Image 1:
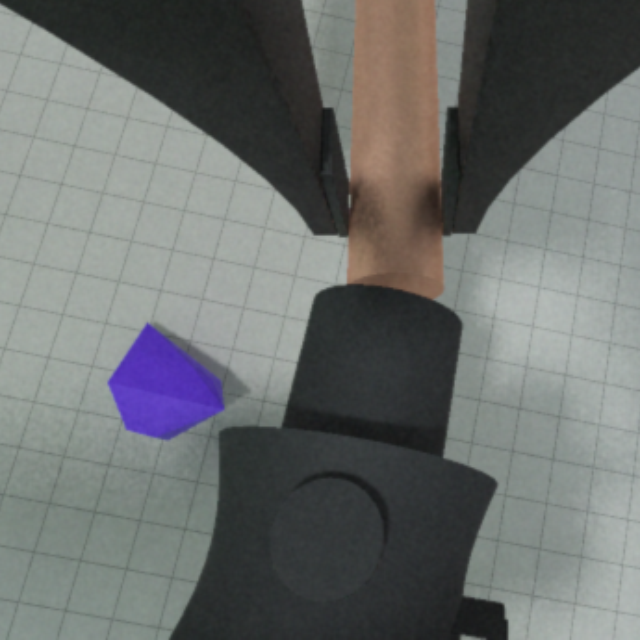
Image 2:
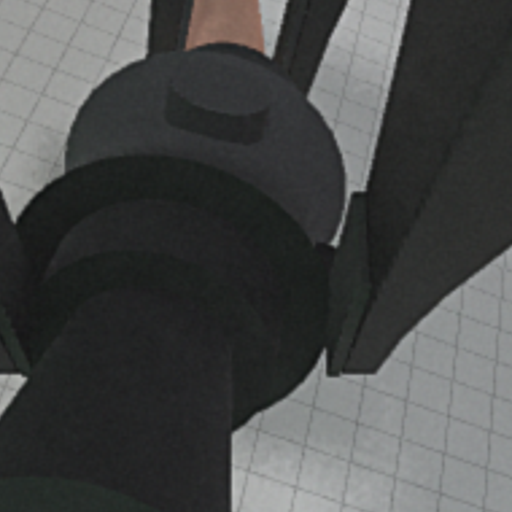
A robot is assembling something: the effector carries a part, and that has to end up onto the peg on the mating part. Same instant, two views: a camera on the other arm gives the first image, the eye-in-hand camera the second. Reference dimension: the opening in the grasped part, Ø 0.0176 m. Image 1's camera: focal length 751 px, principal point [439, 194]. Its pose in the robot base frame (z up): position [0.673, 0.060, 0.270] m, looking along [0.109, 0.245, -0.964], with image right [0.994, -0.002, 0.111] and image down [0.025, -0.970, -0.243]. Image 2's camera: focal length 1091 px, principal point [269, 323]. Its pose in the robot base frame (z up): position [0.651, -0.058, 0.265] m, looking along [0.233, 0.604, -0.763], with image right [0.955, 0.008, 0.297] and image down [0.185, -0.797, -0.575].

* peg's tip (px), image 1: [395, 290]
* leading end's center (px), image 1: [388, 313]
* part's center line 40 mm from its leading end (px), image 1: [330, 602]
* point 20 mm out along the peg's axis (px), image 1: [395, 412]
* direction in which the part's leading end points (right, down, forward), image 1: [0.16, -0.87, 0.47]
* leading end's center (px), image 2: [228, 113]
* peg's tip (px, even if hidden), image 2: [224, 130]
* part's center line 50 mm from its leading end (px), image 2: [166, 301]
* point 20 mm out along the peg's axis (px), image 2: [228, 199]
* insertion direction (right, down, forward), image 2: [-0.06, -0.65, 0.76]
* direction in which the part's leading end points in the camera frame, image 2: [0.12, -0.60, 0.79]
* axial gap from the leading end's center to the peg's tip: 6.2 mm
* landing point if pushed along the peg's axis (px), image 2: [226, 93]
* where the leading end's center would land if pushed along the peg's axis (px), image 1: [388, 276]

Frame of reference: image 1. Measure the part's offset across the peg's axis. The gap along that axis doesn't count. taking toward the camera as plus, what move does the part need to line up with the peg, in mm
-6.7 mm

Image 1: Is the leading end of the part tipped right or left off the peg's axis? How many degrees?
right, 11°

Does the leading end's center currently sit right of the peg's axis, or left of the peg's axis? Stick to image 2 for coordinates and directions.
right
